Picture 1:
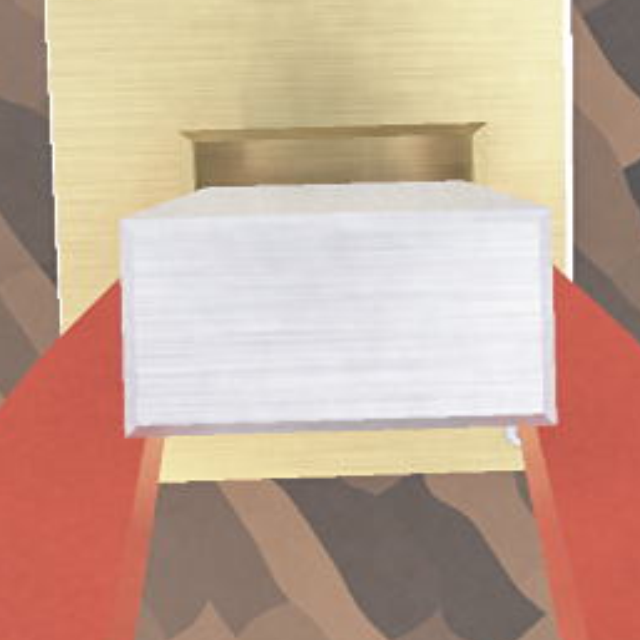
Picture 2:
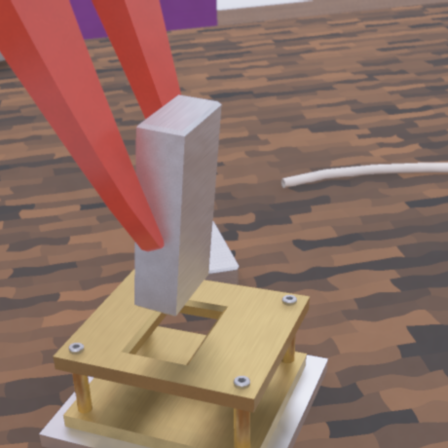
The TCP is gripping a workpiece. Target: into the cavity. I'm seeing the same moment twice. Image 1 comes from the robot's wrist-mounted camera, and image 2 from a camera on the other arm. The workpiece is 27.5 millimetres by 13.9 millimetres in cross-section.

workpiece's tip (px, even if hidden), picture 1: (336, 248)
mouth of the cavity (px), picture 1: (335, 222)
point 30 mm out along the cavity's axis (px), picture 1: (338, 272)
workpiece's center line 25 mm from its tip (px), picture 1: (337, 271)
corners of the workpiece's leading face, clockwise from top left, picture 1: (216, 195), (453, 189), (456, 300), (219, 307)
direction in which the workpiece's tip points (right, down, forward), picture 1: [-0.02, 0.00, 1.00]
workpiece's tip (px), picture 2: (172, 291)
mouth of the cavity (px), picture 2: (176, 328)
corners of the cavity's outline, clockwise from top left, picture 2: (169, 298), (222, 307), (185, 361), (127, 350)
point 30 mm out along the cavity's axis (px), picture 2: (171, 245)
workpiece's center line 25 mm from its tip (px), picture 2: (175, 220)
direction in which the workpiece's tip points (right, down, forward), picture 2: [-0.02, 0.81, 0.59]
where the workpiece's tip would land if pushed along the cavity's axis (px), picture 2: (174, 328)
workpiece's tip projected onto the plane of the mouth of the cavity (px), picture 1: (335, 227)
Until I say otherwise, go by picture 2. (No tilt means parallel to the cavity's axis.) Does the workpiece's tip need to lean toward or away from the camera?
It needs to lean toward the camera.
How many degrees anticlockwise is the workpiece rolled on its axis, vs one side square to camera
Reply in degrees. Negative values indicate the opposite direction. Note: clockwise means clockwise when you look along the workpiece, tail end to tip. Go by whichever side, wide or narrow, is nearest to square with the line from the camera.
-22
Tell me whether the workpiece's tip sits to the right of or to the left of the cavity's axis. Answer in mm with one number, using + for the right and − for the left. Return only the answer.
-0.5
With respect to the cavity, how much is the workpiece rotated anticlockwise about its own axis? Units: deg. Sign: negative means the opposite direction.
0
